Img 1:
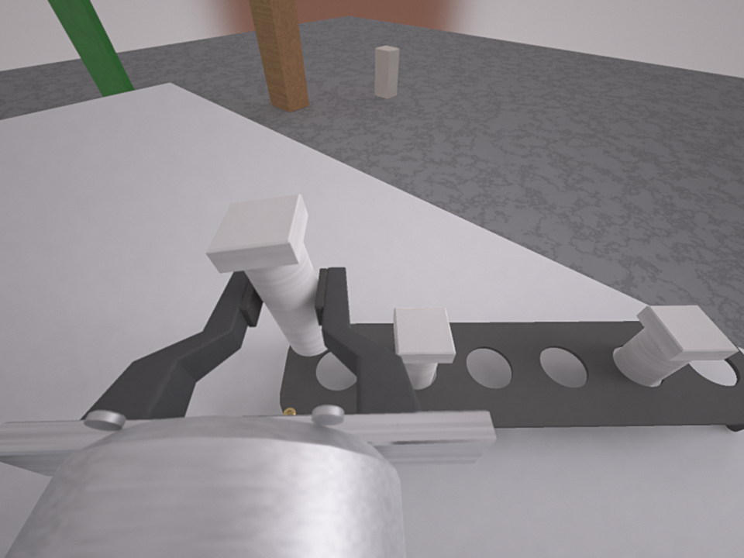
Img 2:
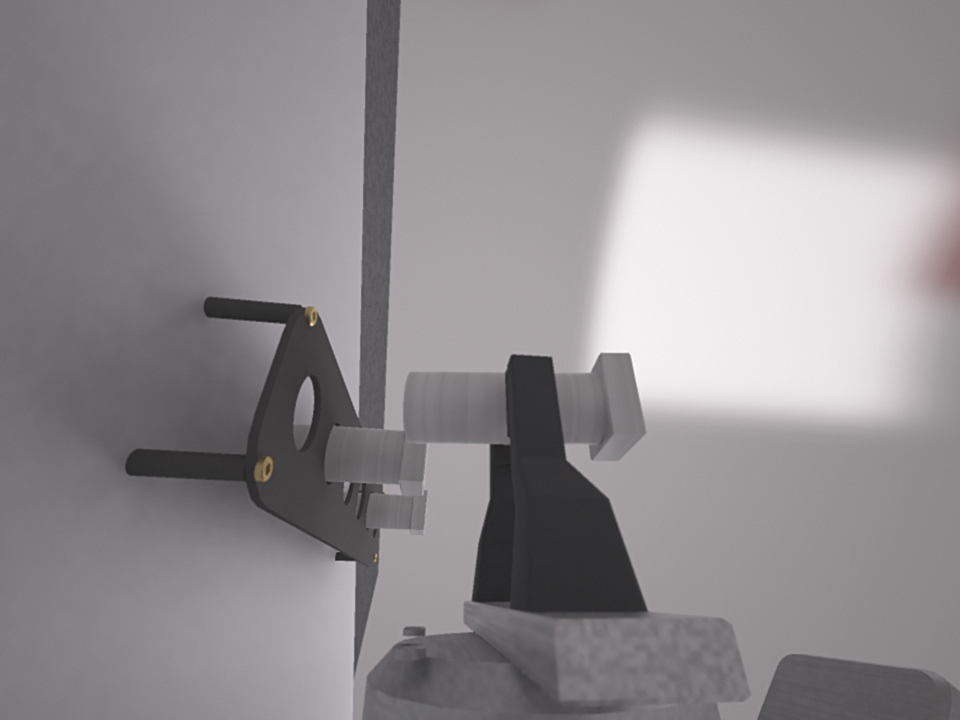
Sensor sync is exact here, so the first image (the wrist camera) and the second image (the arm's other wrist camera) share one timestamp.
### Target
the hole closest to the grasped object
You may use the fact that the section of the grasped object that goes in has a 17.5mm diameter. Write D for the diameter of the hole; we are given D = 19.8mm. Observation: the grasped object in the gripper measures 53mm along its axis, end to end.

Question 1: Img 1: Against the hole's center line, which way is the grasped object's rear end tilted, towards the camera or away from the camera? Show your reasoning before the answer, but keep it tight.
Tip at (313, 334)
50 mm back along its center line: (260, 228)
If it were straight, that would be at (286, 227)
The difference has a component of 4.8 px away from the camera
At about 2.4 px/mm, that's 4.8 / 2.4 = 2.0 mm
Its rear end leans asin(2.0 / 50) = 2° that way, so its tip points towards the camera
Answer: Away

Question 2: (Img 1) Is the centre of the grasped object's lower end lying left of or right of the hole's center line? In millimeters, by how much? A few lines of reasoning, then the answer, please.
Tip at (313, 334), hole at (338, 368)
Gap along the axis ≈ 26.1 mm
Pushed straight in, it lands at (321, 367)
Its miss has a component of 16.8 px left
Scale that way ≈ 2.35 px/mm
Offset = 16.8 / 2.35 = 7.1 mm
Answer: 7.1 mm left

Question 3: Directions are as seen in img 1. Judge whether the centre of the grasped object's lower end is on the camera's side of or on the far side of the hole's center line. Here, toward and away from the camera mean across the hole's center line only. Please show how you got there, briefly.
Img 1: tip at (313, 334), hole at (338, 368)
Img 2: tip at (410, 406), hole at (308, 413)
Let g be the gap along the axis, d the offset away from img 1's camera, and s the offset to the right in img 1
s ≈ -7.2 mm
In img 1 it looks 13.5 mm out along the axis: 0.45 g + 0.89 d + 0.05 s = 13.5
In img 2 it looks 22.9 mm out along the axis: 0.95 g + 0.04 d + 0.3 s = 22.9
Solving: g = 26.3 mm, d = 2.3 mm
Answer: Far side

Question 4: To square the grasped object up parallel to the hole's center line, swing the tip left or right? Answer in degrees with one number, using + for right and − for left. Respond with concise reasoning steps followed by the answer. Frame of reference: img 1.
Tip at (313, 334)
50 mm back along its center line: (260, 228)
If it were straight, that would be at (286, 227)
The difference has a component of 26.2 px left
At about 4.1 px/mm, that's 26.2 / 4.1 = 6.4 mm
Its rear end leans asin(6.4 / 50) = 7° that way, so its tip points right
Answer: -7
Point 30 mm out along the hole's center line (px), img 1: (332, 329)
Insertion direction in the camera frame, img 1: [-0.01, 0.68, 0.74]
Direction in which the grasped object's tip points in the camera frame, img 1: [0.13, 0.67, 0.73]
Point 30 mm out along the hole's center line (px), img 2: (426, 421)
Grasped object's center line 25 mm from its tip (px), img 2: (512, 407)
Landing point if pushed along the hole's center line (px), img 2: (301, 399)
